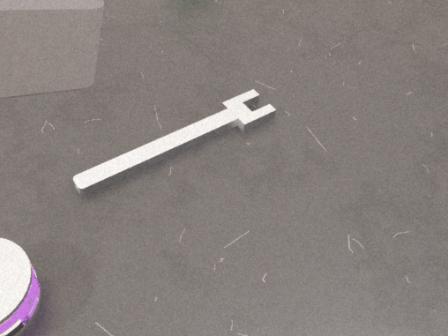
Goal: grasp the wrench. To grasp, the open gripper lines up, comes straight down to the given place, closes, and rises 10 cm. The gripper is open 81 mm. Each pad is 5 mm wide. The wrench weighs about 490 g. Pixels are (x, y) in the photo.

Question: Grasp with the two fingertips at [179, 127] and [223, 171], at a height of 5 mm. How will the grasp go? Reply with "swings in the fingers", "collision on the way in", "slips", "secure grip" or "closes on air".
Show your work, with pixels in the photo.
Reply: Way in: clear.
The fingers overlap it by 7 mm from their tips.
Width at the pads: 19 mm
Once gripped, the pads press on it head-on.
Weight: about 490 g
Center of mass: [187, 137], 3 mm horizontally from the middle of where it's gripped
The pads can hold that.
Answer: secure grip
